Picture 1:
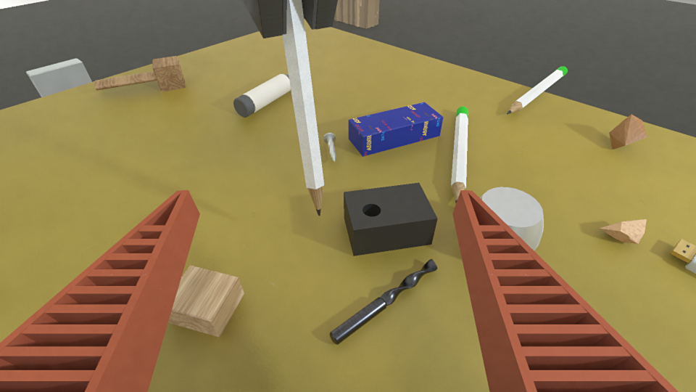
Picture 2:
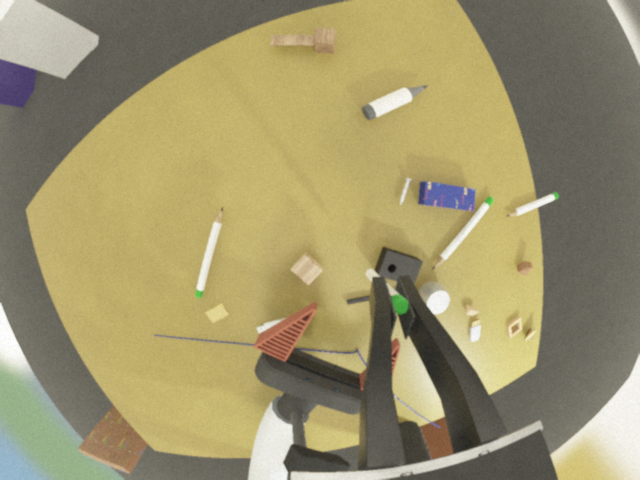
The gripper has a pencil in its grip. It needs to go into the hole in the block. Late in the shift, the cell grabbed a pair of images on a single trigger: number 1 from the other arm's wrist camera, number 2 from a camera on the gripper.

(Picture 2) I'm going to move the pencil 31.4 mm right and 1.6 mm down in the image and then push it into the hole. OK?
No. Tilt the pencil's rear end 7° down in the image, pivoting on its leading end. Then make that move, and guide it straight in.
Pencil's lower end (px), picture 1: (319, 215)
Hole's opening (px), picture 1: (371, 210)
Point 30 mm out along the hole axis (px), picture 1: (373, 168)
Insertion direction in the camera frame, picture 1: [0.00, 0.74, 0.67]
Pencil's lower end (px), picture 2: (366, 269)
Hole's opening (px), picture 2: (392, 268)
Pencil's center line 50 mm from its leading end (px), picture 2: (376, 279)
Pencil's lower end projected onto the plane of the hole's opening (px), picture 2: (365, 267)
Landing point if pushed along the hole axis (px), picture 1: (320, 227)
